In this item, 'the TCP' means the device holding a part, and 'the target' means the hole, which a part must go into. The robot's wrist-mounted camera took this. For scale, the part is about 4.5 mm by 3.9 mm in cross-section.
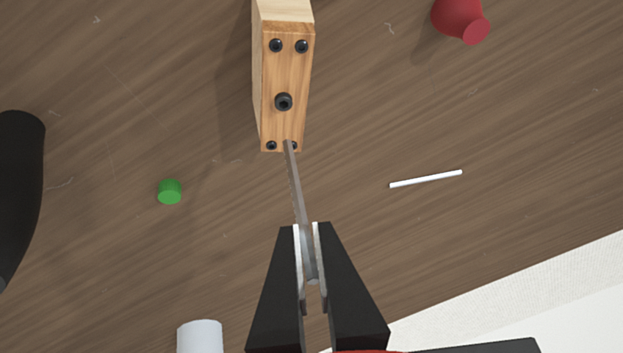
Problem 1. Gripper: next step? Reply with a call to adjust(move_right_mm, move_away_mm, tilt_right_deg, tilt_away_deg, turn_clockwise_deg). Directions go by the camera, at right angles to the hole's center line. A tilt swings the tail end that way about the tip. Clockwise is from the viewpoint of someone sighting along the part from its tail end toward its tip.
adjust(0.0, 0.1, -4, 2, 9)
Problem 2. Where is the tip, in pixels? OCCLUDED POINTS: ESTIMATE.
[287, 142]
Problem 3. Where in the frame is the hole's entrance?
[283, 104]
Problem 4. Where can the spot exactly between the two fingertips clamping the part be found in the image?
[306, 232]
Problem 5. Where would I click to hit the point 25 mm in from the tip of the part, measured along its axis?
[295, 184]
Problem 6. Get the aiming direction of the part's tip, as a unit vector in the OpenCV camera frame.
[-0.16, -0.71, 0.69]
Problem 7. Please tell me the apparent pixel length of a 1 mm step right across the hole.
2.1
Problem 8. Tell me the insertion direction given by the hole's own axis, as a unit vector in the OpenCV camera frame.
[-0.10, -0.74, 0.67]
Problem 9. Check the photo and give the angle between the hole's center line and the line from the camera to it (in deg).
37
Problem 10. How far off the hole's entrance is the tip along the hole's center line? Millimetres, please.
26 mm
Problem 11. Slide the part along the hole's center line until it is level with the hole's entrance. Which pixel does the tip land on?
[283, 104]
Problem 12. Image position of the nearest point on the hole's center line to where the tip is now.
[286, 142]
